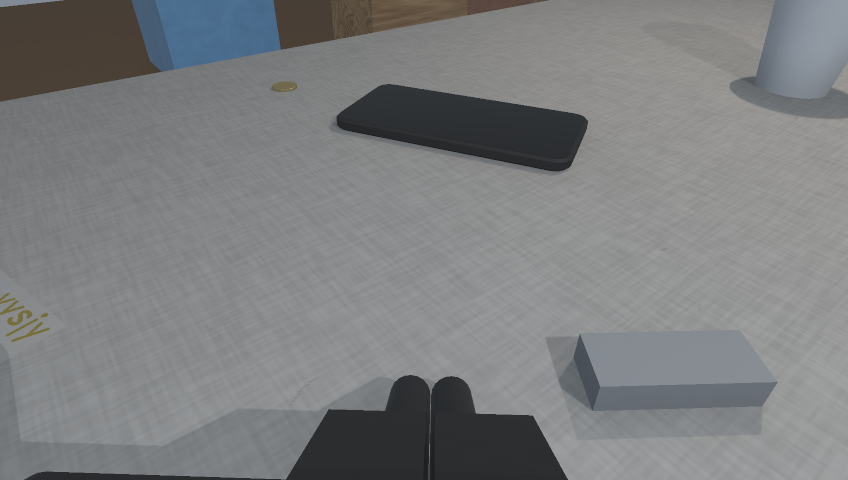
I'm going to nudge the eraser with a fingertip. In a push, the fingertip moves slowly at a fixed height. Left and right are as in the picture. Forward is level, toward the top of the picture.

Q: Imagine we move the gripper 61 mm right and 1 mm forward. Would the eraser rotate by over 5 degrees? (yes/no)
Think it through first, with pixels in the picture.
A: The push goes from [430, 397] to [617, 396].
In the picture, it goes mostly right.
The center of mass is at [668, 368].
The push's line passes below the center of mass.
Pushing right, below the center of mass, turns it counterclockwise.
Answer: yes
